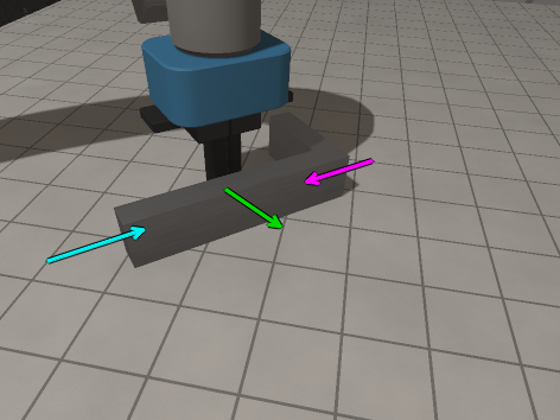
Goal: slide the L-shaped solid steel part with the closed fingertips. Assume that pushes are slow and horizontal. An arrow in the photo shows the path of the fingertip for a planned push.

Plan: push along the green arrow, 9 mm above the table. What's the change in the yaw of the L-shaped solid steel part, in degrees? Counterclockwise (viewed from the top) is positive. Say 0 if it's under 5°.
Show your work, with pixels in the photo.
The push goes from (226, 189) to (279, 226).
In the photo, it goes mostly right.
The center of mass is at (260, 185). Projected to the push's height, it's at (259, 194).
The push's line passes below the center of mass.
Pushing right, below the center of mass, turns it counterclockwise.
Answer: 27
